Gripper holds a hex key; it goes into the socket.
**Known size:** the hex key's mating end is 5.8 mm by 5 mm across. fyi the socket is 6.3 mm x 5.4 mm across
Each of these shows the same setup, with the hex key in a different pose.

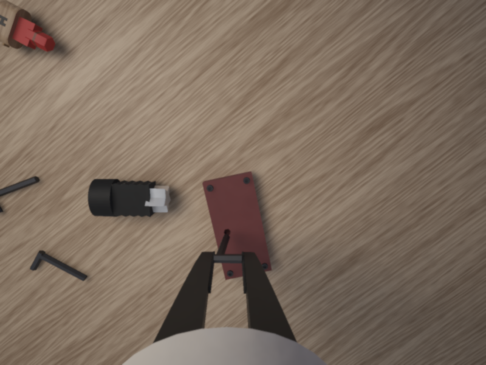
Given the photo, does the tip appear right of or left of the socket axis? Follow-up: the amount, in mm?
Left, 0.1 mm

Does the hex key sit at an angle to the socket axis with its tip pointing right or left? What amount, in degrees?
Right, 4 degrees

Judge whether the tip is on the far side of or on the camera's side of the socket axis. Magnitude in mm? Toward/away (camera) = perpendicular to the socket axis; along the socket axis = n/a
Camera's side, 0.2 mm
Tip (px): x=226, y=236
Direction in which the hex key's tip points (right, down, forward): [0.05, -0.13, 0.99]

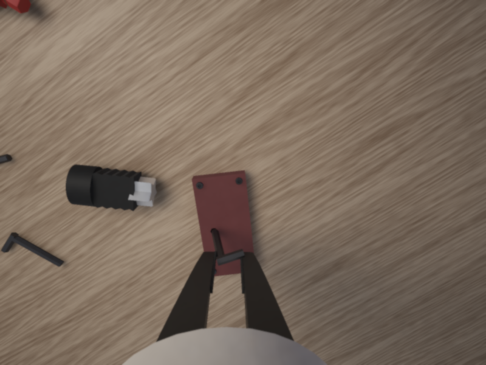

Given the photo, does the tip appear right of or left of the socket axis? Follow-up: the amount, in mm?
Right, 0.9 mm

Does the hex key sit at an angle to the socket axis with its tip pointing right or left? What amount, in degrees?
Left, 9 degrees

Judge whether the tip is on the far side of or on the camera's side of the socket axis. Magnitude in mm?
Camera's side, 1.9 mm
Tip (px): x=215, y=231
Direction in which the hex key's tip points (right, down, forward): [-0.20, -0.26, 0.94]

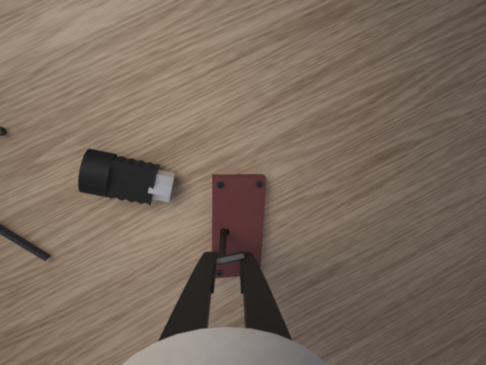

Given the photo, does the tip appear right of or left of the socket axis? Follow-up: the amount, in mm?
Left, 2.2 mm

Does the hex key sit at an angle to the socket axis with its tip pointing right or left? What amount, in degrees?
Right, 8 degrees

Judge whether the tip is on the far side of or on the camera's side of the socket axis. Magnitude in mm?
Camera's side, 2.1 mm
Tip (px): x=223, y=231
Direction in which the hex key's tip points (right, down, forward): [-0.05, -0.28, 0.96]

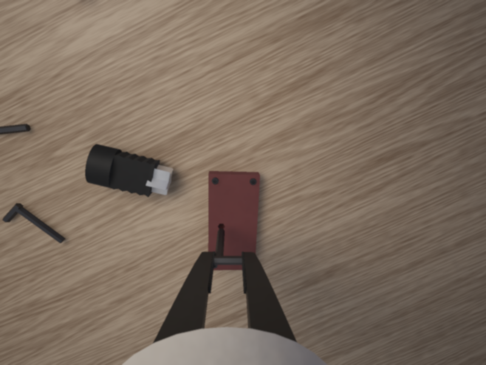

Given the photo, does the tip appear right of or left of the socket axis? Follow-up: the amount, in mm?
0.0 mm

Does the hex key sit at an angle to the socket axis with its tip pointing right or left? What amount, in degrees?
Right, 2 degrees

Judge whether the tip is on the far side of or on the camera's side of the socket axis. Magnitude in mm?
Camera's side, 1.8 mm
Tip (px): x=221, y=230
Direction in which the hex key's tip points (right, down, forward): [-0.05, -0.28, 0.96]

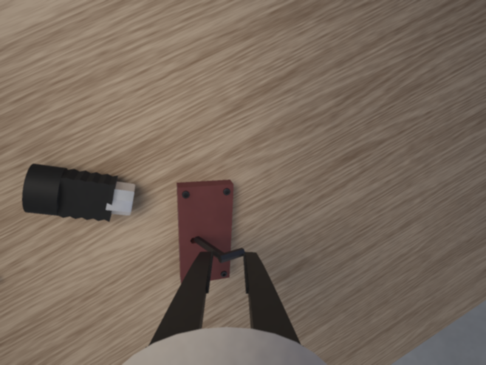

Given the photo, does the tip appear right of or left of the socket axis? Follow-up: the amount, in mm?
Right, 2.5 mm

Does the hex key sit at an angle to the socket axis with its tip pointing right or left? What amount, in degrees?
Left, 18 degrees

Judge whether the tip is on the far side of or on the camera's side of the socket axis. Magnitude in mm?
Camera's side, 0.9 mm
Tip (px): x=197, y=239
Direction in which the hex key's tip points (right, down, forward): [-0.55, -0.11, 0.83]

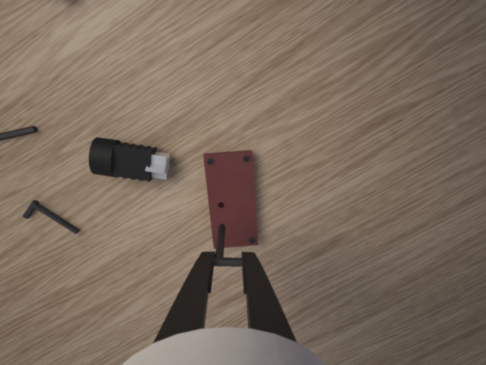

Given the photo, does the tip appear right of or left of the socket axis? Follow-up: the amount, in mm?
Right, 2.2 mm

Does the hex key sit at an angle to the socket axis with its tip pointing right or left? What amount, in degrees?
0 degrees

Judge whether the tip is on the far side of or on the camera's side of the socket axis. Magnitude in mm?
Far side, 7.2 mm
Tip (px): x=221, y=226
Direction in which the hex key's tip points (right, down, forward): [-0.03, -0.39, 0.92]

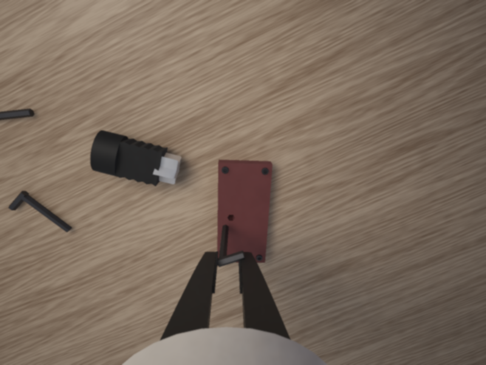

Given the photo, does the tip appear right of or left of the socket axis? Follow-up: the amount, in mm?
Left, 4.3 mm

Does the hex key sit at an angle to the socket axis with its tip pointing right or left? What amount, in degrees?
Right, 1 degree

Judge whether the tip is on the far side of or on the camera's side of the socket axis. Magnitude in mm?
Far side, 5.8 mm
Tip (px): x=225, y=227
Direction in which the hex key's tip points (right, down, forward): [-0.02, -0.37, 0.93]

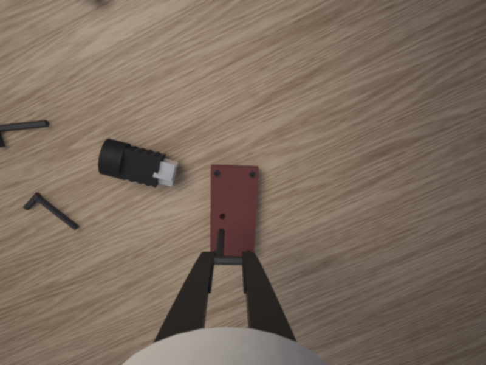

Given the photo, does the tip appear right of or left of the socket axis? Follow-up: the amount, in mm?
0.0 mm

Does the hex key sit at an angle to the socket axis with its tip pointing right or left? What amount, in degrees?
0 degrees

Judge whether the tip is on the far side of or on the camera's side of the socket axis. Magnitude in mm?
0.0 mm
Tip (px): x=221, y=230
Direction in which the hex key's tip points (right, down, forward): [-0.05, -0.28, 0.96]
